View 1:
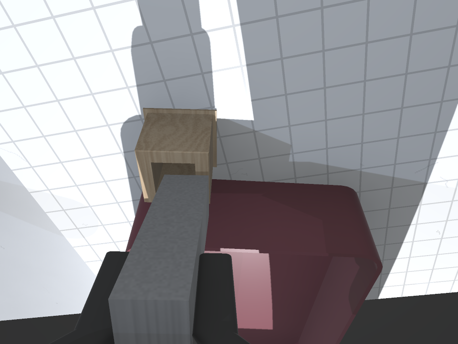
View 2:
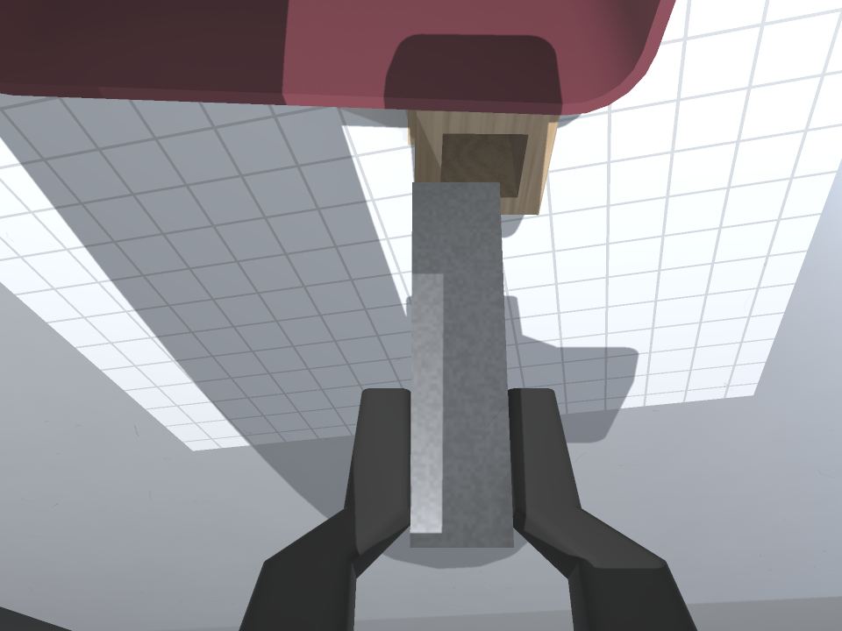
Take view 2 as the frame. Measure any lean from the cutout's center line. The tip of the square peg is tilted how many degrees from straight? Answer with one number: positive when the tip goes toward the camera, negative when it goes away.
+18.7°
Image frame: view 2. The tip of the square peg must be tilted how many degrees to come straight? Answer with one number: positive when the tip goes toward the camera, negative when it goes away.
-18.7°
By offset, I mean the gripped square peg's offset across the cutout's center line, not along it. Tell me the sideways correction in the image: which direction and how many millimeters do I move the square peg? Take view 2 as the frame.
Right, 6.9 mm
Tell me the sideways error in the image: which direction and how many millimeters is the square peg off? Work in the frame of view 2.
Left, 6.9 mm
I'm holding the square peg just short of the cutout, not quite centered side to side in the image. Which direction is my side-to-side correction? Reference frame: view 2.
Rightward.
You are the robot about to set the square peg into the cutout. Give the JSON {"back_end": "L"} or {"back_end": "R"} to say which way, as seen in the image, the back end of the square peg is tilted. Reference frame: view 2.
{"back_end": "L"}
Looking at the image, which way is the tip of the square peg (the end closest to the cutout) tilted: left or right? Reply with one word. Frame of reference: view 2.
right
